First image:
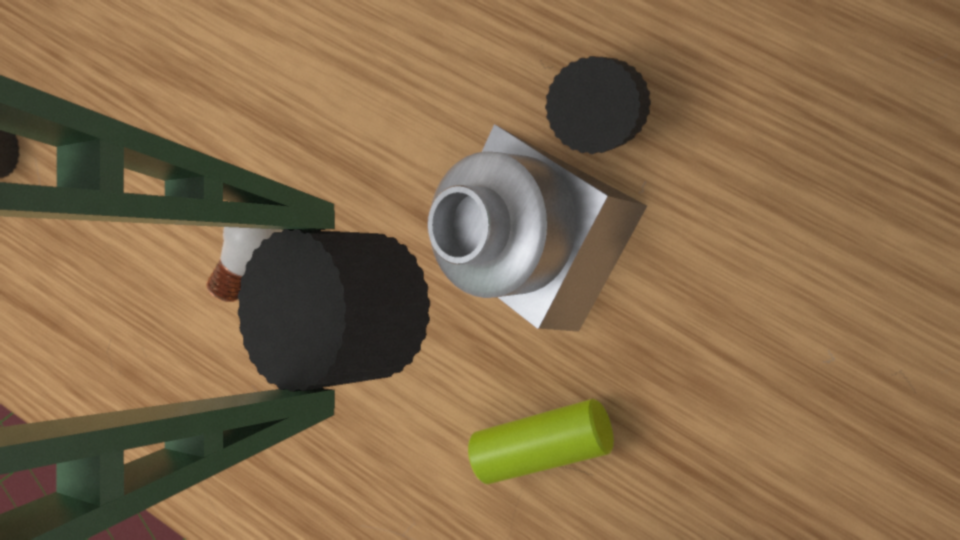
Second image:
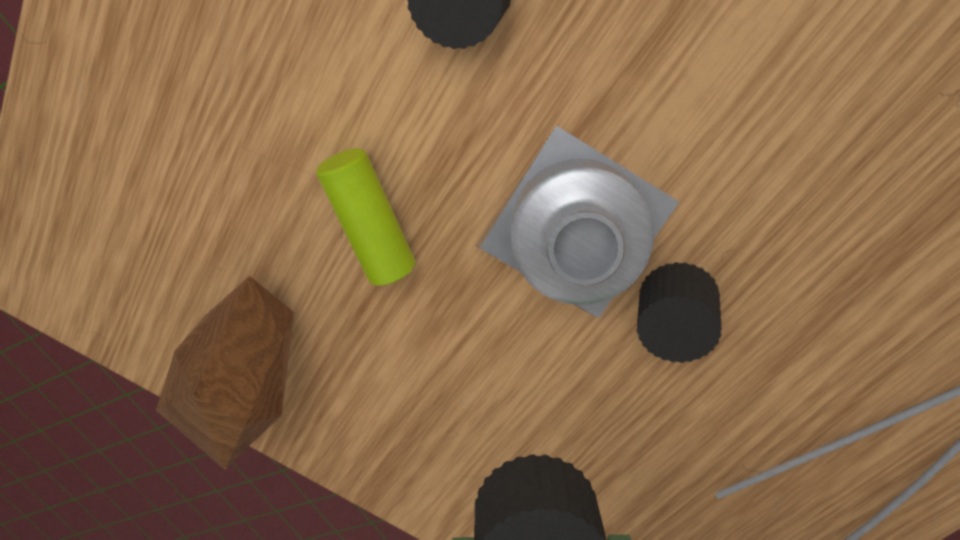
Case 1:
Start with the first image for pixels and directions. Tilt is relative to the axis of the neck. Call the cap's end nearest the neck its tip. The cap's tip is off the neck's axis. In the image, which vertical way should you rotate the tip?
Up

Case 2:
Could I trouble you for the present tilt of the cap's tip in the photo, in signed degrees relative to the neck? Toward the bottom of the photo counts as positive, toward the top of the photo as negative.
+2°

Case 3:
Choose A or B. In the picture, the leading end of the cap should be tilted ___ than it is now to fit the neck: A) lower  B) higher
B

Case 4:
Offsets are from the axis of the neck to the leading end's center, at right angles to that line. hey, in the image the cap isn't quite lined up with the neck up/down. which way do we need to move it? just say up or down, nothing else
up

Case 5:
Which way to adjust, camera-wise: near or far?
Far.

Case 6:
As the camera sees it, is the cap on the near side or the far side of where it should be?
the near side
